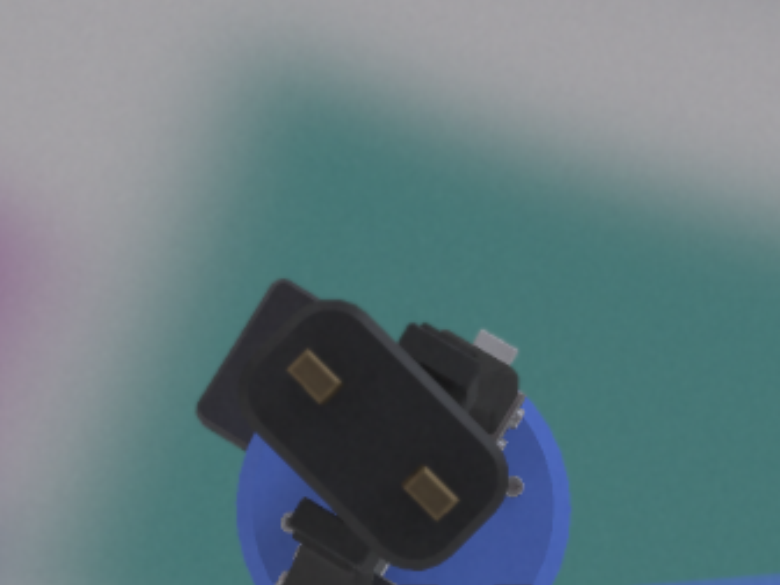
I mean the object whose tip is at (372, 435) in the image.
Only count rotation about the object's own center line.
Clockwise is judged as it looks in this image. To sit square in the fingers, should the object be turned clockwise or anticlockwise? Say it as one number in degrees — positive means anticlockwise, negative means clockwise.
+13.8

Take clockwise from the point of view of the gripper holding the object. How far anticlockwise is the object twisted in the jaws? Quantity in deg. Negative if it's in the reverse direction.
+13.8

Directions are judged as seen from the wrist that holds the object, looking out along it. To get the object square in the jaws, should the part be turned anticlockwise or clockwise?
Clockwise
